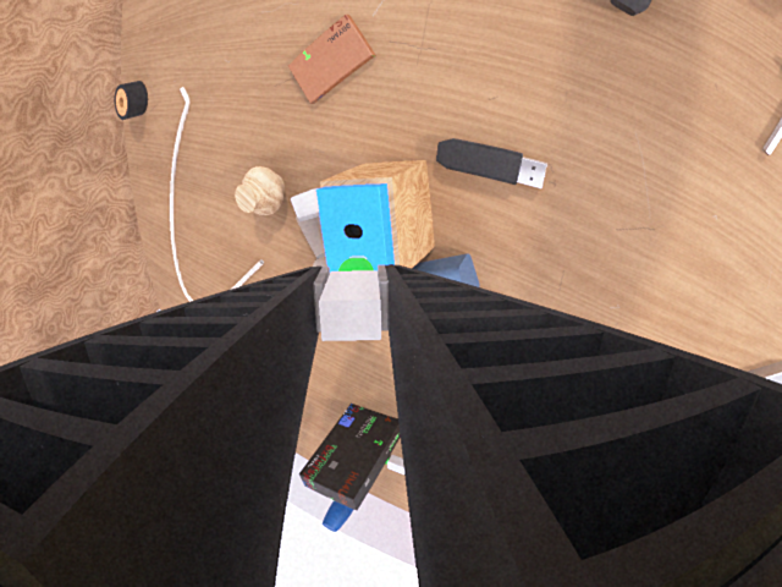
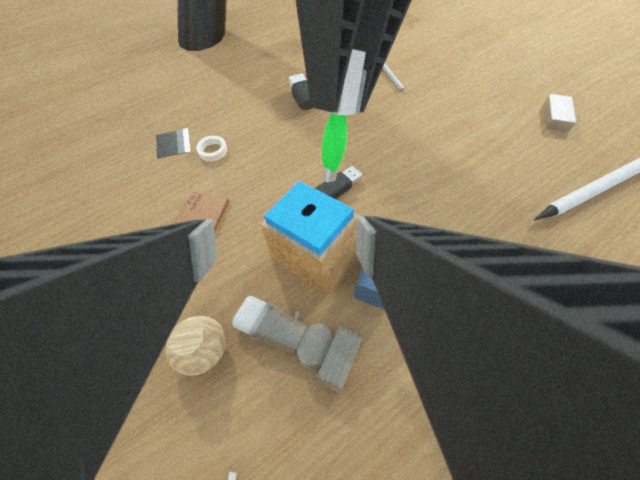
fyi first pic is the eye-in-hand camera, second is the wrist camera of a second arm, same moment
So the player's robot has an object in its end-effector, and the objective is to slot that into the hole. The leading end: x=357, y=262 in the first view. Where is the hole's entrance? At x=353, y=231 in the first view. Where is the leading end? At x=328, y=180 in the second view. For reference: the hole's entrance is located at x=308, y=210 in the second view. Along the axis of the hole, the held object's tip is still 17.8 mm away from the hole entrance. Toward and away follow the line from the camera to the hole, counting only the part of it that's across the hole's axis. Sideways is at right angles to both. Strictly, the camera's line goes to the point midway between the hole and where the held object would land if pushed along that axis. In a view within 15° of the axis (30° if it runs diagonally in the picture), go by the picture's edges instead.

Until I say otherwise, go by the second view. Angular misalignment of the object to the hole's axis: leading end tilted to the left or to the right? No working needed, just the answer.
left

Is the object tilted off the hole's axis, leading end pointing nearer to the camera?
yes

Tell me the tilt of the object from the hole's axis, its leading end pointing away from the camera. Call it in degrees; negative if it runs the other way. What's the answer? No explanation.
-27

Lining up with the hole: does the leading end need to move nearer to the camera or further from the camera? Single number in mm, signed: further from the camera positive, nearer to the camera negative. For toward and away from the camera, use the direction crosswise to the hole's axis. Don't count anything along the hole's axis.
-4
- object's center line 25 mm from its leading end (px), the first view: x=355, y=279
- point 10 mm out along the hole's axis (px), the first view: x=340, y=238
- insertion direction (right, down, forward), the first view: [0.44, -0.41, 0.80]
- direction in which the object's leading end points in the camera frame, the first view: [-0.06, -0.30, 0.95]
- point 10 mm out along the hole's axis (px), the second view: x=306, y=198
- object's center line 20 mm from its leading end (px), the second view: x=334, y=142
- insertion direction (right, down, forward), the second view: [0.09, 0.55, 0.83]
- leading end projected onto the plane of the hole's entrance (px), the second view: x=330, y=201
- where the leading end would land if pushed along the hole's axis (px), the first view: x=378, y=248
